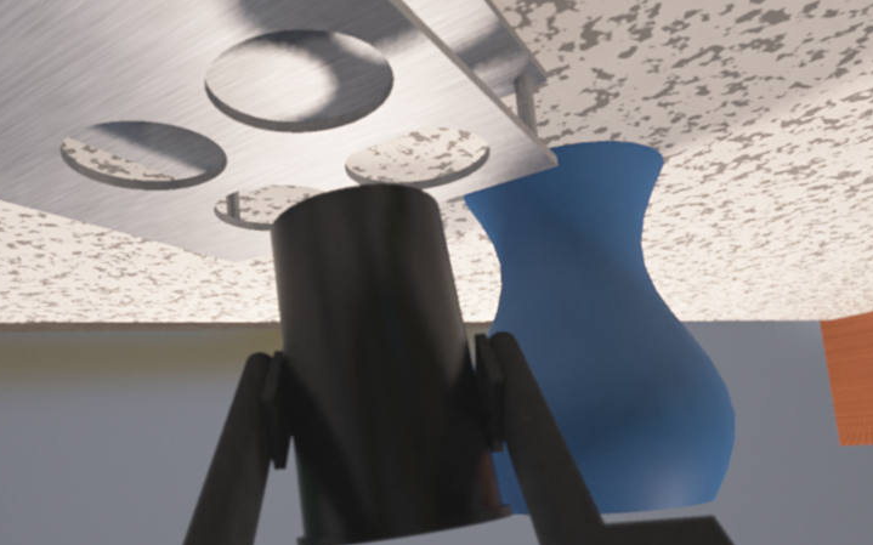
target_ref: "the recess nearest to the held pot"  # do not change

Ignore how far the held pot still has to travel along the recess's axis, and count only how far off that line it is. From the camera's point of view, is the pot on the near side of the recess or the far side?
The far side.

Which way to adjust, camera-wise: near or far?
Near.

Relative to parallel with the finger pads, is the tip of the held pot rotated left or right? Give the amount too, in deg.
5 degrees left

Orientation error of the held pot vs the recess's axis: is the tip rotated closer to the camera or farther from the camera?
Farther
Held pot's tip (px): (355, 224)
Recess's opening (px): (300, 88)
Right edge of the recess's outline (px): (394, 83)
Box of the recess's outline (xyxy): [204, 29, 393, 133]
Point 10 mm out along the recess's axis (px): (304, 133)
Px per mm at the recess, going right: 4.8
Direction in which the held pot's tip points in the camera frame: [-0.15, -0.97, 0.19]

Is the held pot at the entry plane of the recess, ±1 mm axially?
No
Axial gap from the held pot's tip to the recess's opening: 28 mm
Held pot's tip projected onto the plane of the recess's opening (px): (345, 102)
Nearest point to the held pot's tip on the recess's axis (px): (310, 216)
